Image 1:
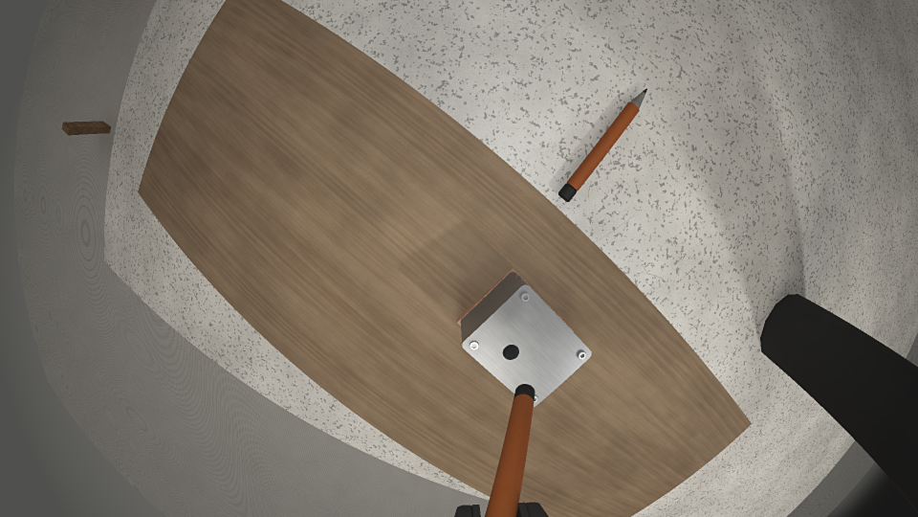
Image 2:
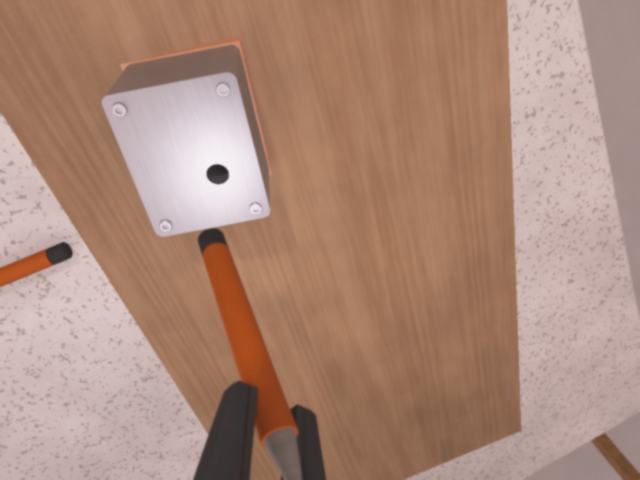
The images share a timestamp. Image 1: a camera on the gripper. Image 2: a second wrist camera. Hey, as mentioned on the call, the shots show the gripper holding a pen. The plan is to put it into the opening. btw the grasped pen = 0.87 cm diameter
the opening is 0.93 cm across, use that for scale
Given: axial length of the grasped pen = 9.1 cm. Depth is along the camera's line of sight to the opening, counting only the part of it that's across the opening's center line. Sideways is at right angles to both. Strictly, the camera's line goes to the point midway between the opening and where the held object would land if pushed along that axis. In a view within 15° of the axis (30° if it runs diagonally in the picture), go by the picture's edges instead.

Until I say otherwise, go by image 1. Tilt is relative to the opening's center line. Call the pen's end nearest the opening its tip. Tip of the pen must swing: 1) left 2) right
1
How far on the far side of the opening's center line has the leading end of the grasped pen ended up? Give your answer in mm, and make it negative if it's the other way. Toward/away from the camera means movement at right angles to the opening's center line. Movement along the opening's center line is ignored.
-0.4
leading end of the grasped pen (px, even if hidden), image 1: (525, 390)
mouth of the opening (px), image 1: (511, 352)
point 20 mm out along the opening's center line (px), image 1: (517, 368)
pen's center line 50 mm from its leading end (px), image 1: (509, 474)
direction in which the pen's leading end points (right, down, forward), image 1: [0.26, -0.21, 0.94]
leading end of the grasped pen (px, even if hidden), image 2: (210, 236)
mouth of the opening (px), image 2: (217, 174)
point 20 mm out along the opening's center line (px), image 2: (214, 199)
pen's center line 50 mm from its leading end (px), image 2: (250, 353)
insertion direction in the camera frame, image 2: [-0.10, -0.56, 0.82]
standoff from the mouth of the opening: 43.5 mm
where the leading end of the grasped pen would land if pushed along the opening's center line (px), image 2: (218, 175)
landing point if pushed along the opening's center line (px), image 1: (509, 352)
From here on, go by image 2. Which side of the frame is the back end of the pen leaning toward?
Right
